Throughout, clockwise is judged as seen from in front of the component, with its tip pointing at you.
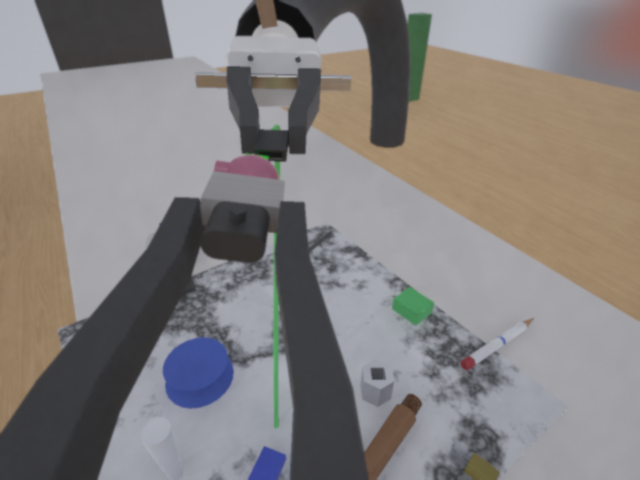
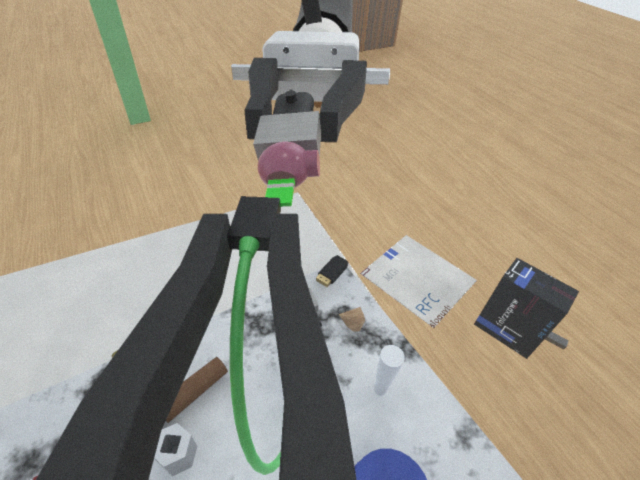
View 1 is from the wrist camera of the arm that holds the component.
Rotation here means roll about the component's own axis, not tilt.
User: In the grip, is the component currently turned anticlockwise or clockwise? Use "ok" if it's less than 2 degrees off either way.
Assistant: anticlockwise
